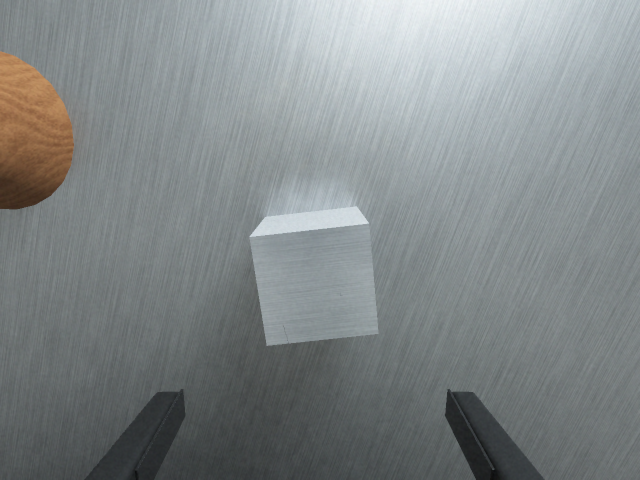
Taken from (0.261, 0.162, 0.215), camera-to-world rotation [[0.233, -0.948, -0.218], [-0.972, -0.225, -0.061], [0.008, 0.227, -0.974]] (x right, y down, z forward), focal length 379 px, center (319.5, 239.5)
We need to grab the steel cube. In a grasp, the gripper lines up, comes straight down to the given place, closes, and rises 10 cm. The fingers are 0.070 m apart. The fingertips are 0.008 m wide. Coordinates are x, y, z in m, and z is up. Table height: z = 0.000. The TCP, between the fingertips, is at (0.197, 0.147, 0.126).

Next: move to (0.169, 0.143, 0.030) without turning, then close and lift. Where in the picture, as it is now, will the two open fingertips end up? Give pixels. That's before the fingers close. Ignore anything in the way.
(245, 333) and (377, 333)

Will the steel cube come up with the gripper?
No

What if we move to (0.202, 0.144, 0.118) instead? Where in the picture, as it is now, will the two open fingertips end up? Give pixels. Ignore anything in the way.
(207, 373) and (452, 373)
